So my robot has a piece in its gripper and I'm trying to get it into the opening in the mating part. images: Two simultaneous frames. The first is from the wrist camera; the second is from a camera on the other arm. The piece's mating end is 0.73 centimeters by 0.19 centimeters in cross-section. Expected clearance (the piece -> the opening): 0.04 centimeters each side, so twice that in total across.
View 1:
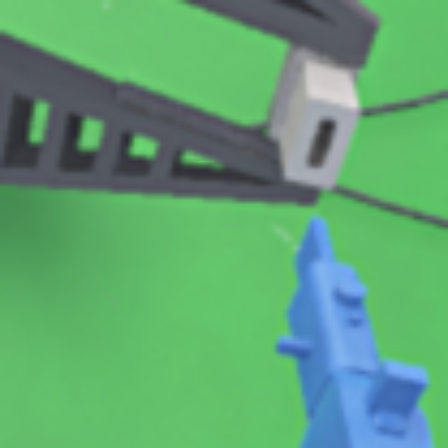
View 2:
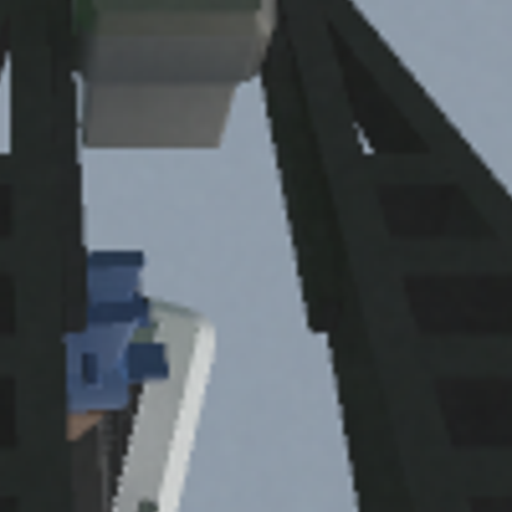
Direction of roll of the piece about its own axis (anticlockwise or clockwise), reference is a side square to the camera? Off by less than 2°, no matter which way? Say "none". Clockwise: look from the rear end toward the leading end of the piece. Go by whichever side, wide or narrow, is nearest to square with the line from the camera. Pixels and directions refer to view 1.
Clockwise
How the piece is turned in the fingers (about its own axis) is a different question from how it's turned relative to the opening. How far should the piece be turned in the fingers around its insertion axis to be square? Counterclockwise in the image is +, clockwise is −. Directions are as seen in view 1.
20°
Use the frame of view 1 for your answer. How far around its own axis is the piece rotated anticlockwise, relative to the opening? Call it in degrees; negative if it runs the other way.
-3
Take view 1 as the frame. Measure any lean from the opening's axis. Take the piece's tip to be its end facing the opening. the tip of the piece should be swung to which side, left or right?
right
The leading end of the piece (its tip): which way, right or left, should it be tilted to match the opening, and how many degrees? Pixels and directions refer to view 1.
Right, 3°
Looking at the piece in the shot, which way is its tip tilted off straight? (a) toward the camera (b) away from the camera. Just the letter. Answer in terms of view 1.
a
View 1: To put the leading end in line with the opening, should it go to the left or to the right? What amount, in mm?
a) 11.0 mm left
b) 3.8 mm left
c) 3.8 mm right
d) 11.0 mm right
c
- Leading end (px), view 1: (309, 240)
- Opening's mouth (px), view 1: (321, 144)
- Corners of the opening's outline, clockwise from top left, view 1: (321, 117), (338, 121), (321, 171), (304, 166)
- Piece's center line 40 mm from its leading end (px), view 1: (354, 440)
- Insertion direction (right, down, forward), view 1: [-0.03, -0.66, 0.75]
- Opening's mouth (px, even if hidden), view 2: (149, 112)
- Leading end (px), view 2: (112, 259)
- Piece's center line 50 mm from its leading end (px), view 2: (68, 379)
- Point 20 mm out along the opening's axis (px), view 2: (132, 202)
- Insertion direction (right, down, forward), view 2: [0.00, -0.54, -0.84]
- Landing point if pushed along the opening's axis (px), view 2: (131, 143)
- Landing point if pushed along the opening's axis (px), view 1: (296, 150)
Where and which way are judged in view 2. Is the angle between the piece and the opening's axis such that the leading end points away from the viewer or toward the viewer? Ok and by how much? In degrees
Toward, 4°
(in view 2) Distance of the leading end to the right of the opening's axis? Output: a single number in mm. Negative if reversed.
-1.1
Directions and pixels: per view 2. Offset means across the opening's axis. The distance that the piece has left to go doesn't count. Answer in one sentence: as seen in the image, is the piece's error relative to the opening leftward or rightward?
Its error is leftward.
